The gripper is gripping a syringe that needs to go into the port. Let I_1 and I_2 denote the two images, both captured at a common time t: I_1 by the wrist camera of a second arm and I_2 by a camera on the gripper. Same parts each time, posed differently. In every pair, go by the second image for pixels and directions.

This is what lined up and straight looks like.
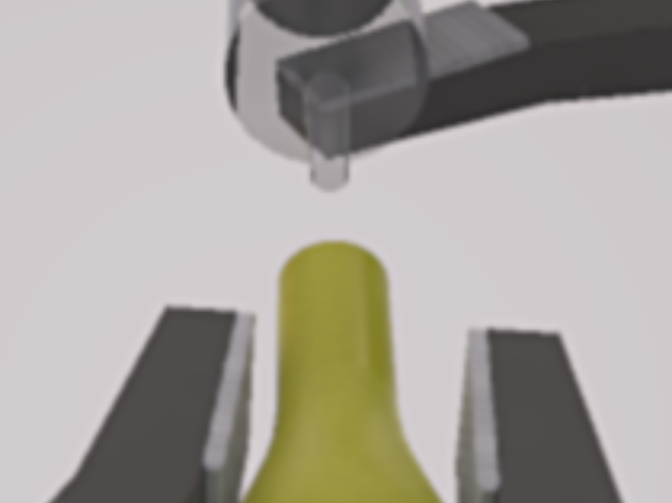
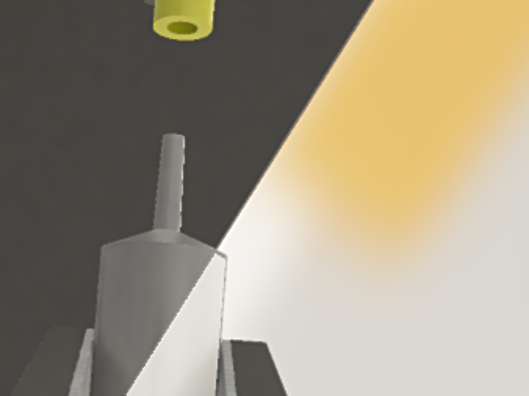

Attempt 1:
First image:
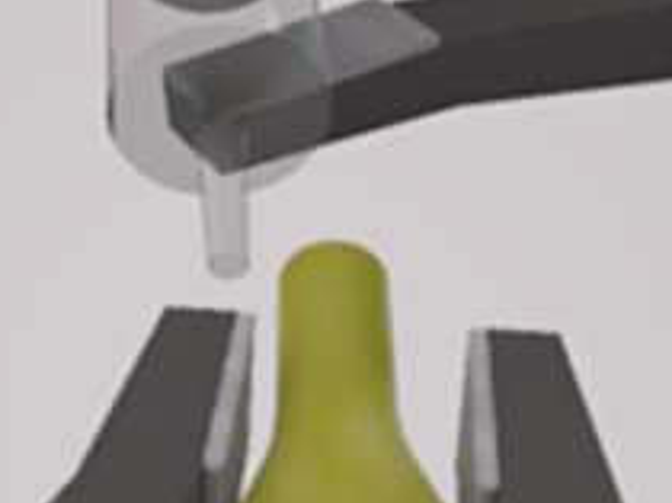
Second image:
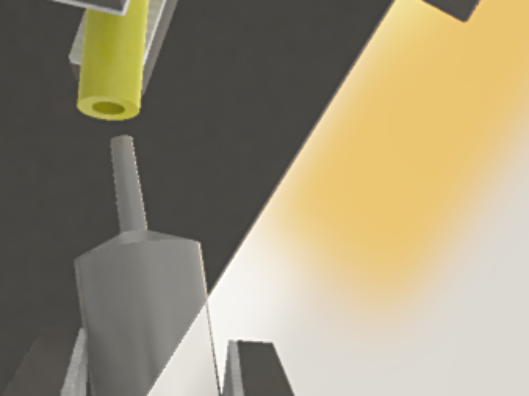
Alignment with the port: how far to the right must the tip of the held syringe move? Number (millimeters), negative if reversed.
-2
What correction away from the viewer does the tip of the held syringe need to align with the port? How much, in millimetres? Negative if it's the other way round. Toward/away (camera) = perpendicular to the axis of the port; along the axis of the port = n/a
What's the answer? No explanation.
-7

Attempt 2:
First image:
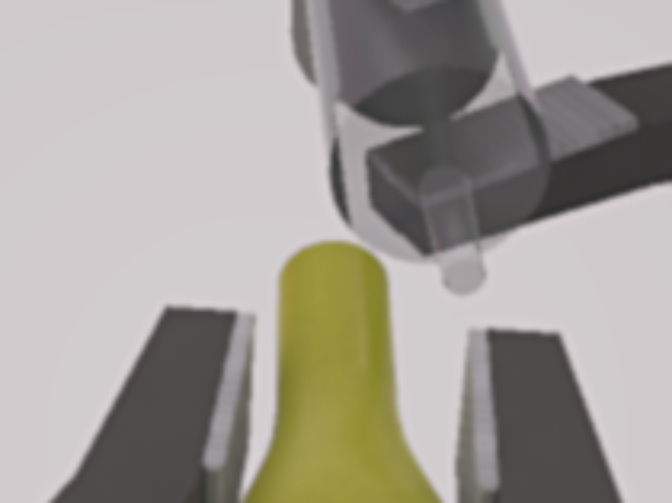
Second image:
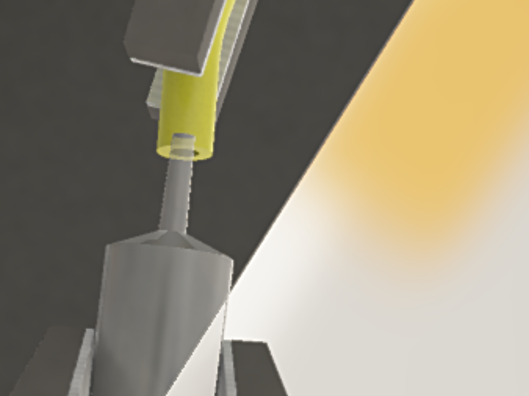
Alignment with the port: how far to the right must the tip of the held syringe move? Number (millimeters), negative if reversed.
0
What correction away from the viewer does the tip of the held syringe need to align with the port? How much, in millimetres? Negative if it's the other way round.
10
